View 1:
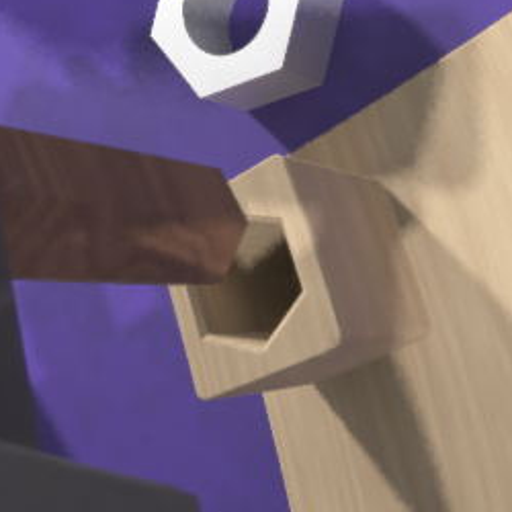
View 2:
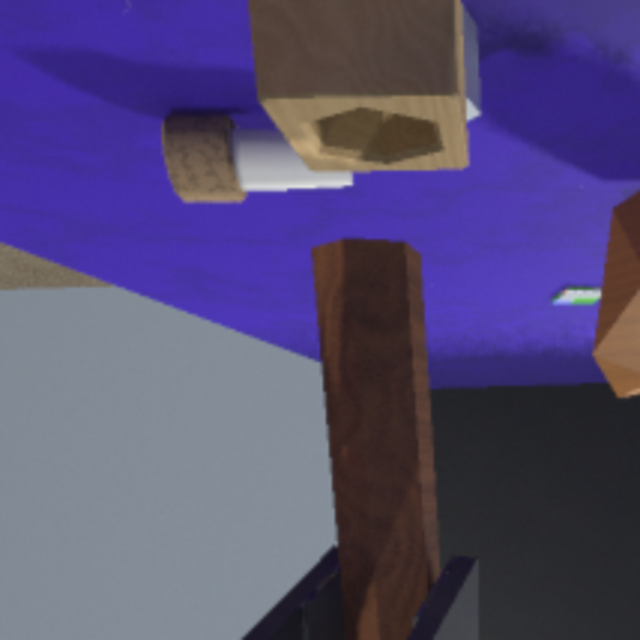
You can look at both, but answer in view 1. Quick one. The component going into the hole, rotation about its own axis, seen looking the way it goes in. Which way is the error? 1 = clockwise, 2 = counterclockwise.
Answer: 2

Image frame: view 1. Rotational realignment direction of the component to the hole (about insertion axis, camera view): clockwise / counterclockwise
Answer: clockwise

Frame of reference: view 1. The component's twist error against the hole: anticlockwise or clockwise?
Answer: The twist error is anticlockwise.

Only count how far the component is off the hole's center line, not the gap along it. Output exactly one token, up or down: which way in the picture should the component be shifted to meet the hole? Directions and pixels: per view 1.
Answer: down
